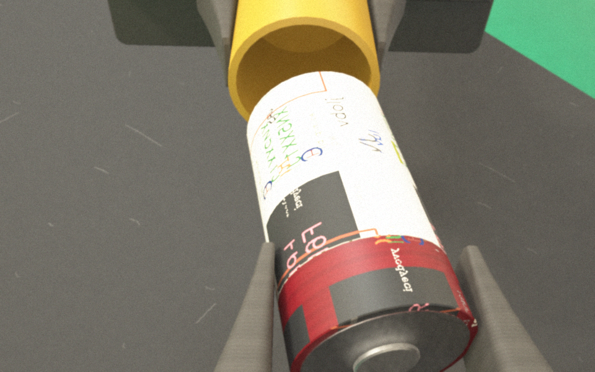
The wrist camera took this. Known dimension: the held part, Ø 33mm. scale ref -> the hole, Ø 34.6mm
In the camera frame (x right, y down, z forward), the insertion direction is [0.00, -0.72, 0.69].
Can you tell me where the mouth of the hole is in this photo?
[303, 85]
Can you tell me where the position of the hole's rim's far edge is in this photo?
[305, 136]
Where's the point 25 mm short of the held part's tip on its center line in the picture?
[337, 202]
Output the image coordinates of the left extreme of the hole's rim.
[236, 87]
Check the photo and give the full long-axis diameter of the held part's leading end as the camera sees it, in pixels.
135
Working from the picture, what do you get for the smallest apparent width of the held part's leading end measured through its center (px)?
100
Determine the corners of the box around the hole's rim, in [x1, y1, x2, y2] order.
[236, 24, 371, 136]
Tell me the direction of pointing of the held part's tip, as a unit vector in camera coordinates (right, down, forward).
[-0.18, -0.72, 0.67]
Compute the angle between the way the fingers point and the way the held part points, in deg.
10.2
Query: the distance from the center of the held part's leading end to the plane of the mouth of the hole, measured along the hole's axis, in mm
12.1
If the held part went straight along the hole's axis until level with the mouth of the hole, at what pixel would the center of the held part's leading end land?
[313, 97]
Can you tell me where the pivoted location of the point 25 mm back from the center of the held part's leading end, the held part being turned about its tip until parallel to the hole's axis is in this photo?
[316, 203]
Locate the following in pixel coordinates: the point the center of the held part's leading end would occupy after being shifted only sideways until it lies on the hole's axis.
[304, 115]
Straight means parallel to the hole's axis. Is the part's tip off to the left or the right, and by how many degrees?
The left, 10.2°
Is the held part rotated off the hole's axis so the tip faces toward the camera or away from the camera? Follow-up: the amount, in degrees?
1.0° toward
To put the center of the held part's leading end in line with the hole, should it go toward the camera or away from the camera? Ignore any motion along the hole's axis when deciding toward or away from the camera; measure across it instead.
Toward
